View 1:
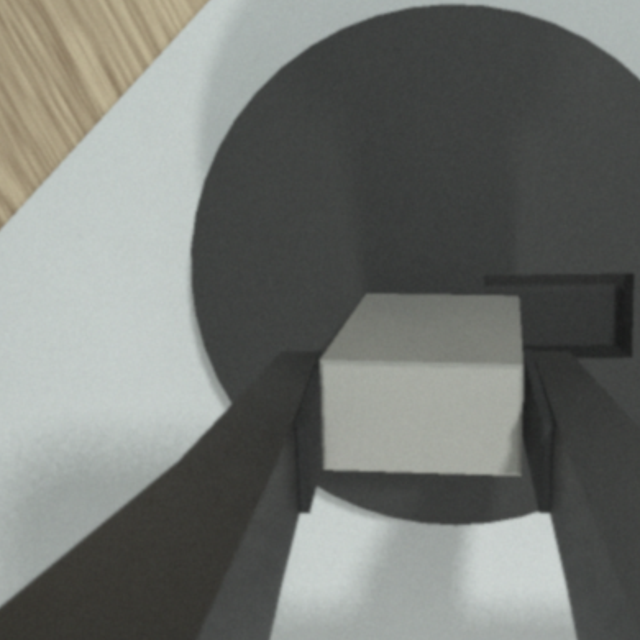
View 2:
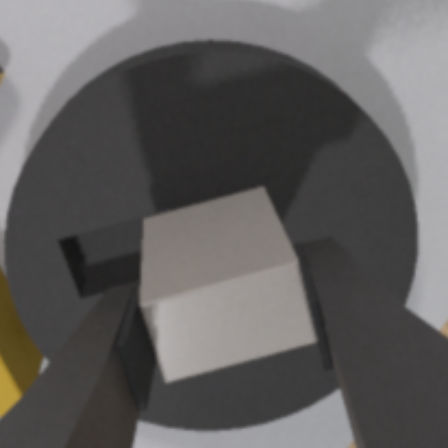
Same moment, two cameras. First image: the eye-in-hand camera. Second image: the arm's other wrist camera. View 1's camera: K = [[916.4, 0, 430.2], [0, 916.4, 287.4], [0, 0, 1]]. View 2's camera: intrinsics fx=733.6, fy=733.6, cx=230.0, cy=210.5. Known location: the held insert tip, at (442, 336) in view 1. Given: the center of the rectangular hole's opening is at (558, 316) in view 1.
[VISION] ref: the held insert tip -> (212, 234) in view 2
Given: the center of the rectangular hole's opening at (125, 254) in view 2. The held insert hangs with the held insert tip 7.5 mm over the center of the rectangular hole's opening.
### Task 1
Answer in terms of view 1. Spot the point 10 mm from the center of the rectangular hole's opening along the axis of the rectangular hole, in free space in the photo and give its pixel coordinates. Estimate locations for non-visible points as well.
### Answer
(563, 327)
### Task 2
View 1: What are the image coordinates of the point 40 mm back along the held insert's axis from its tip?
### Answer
(425, 401)
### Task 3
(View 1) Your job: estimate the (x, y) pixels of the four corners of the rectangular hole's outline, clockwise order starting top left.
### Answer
(484, 275), (634, 273), (632, 358), (484, 359)
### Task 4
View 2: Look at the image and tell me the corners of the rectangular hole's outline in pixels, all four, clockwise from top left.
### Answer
(57, 239), (172, 208), (191, 269), (80, 299)
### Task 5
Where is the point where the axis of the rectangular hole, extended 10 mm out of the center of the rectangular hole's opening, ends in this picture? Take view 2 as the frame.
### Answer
(122, 271)
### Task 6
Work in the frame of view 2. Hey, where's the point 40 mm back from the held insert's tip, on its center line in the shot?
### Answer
(227, 305)
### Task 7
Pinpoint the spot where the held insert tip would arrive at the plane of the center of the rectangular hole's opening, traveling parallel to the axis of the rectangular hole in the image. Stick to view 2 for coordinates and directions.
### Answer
(211, 223)
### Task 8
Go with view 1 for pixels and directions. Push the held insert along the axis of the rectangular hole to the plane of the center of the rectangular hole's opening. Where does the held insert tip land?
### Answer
(443, 328)
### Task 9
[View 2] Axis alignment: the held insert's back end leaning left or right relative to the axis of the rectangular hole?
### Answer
right
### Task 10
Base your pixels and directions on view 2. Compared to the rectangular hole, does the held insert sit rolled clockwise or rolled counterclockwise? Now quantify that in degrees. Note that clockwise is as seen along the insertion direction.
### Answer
clockwise, 1°
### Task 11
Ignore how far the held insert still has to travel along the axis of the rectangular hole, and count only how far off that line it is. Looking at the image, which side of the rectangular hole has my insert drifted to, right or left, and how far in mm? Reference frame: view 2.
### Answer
Right, 22.1 mm
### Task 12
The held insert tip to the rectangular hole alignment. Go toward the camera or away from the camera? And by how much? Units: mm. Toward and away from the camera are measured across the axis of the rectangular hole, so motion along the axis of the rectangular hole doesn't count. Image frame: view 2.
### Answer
away, 10.0 mm
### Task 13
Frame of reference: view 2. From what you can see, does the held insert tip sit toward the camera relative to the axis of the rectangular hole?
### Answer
yes
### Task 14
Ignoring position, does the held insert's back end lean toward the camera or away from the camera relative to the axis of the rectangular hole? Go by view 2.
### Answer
toward
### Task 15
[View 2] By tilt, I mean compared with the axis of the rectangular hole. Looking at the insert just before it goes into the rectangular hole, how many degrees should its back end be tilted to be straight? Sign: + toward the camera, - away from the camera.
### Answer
-2°
